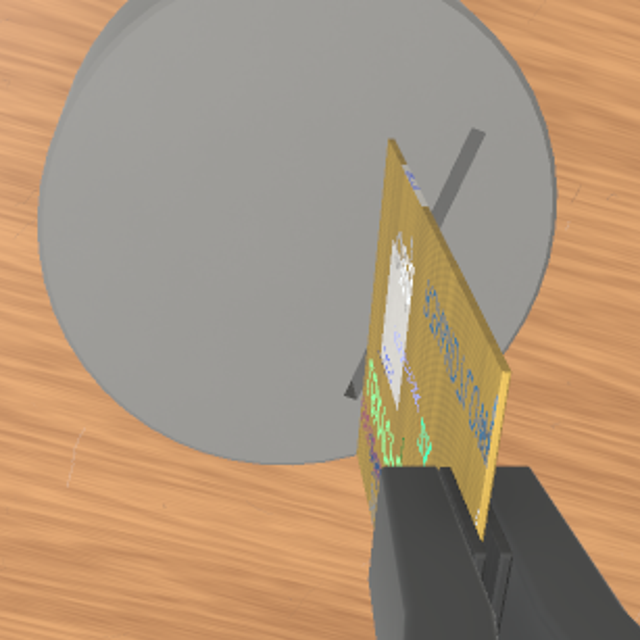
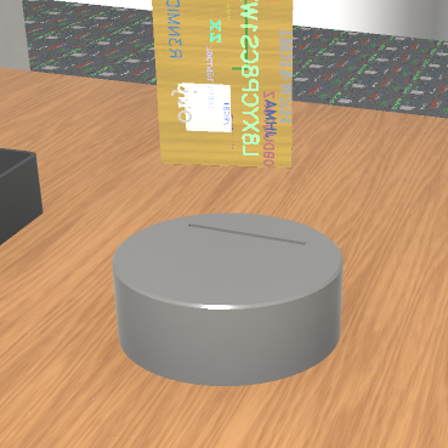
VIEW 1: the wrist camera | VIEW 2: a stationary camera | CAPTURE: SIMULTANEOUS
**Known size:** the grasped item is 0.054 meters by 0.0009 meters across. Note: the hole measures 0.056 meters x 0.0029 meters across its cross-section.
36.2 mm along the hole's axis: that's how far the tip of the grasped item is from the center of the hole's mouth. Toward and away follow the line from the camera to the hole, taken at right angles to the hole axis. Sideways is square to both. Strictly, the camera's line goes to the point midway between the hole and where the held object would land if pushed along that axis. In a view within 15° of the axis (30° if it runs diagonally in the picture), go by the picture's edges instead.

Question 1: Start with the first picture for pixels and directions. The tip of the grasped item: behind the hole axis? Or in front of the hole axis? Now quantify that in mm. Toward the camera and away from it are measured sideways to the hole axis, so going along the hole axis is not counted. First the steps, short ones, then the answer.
The first picture: tip at [373, 306], hole at [410, 272]
The second picture: tip at [226, 165], hole at [246, 234]
Let g be the gap along the axis, d the offset away from the first picture's camera, and s the offset to the right in the first picture
s ≈ -7.9 mm
In the first picture it looks 2.6 mm out along the axis: 0.37 g + 0.93 d + 0.04 s = 2.6
In the second picture it looks 28.7 mm out along the axis: 0.92 g + 0.14 d + 0.37 s = 28.7
Solving: g = 36.1 mm, d = -11.2 mm
Answer: In front, 11.2 mm
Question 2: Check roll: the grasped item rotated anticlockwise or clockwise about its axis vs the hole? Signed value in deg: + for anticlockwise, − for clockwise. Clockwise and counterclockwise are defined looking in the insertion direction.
19
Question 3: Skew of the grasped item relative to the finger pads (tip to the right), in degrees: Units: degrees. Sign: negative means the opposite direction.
2
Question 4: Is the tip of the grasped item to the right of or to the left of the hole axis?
Left
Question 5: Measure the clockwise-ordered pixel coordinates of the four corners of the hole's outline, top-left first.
[471, 127], [486, 132], [356, 400], [343, 395]
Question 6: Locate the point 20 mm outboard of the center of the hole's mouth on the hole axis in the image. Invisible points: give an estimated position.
[426, 311]
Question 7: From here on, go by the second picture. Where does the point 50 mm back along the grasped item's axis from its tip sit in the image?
[223, 45]
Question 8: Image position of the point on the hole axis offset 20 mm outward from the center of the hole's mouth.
[246, 192]
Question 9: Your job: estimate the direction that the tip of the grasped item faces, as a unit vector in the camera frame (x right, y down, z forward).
[-0.07, 0.88, 0.48]
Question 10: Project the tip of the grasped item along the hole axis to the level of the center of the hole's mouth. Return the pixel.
[228, 244]
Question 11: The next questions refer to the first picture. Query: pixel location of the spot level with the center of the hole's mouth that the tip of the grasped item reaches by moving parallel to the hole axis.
[351, 234]
